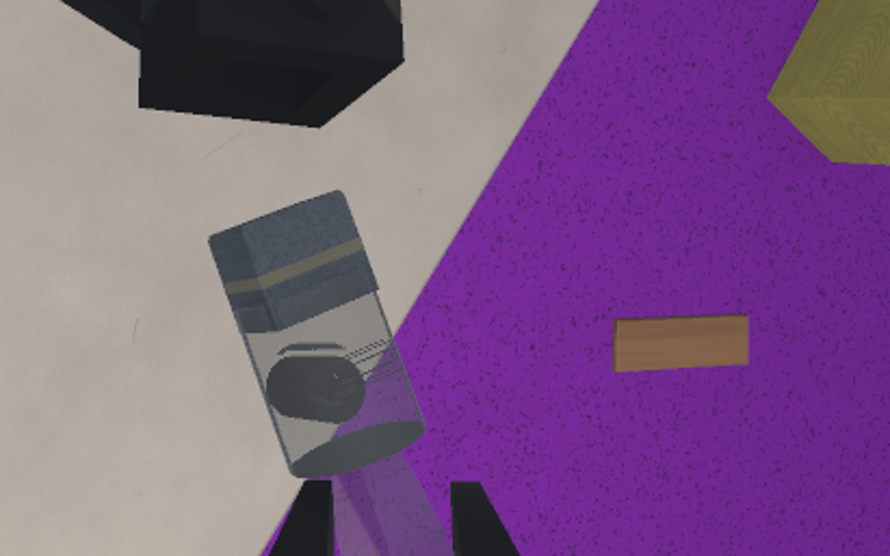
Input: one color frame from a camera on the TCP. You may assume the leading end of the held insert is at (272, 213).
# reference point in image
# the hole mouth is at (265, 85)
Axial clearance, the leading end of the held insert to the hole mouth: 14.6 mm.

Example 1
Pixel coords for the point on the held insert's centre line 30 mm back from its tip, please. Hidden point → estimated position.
(364, 469)

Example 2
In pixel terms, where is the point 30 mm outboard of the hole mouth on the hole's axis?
(268, 346)

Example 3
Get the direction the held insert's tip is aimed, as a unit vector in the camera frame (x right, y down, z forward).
[-0.34, -0.93, 0.13]

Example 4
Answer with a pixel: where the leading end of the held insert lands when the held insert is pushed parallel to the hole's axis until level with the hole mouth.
(270, 93)

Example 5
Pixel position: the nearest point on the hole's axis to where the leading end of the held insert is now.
(266, 207)

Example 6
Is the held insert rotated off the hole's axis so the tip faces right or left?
Left

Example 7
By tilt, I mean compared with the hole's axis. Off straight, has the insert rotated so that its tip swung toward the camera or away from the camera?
Toward the camera

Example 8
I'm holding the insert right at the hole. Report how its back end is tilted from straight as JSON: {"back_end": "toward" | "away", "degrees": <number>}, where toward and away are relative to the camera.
{"back_end": "away", "degrees": 16}

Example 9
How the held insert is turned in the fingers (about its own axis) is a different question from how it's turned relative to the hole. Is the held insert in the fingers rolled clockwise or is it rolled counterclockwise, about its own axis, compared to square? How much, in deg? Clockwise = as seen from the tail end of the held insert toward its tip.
Clockwise, 26°

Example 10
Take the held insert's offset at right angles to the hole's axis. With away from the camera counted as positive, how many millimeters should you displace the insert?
-3 mm

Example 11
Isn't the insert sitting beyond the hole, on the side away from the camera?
Yes

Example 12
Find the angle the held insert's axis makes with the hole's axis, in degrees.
25°
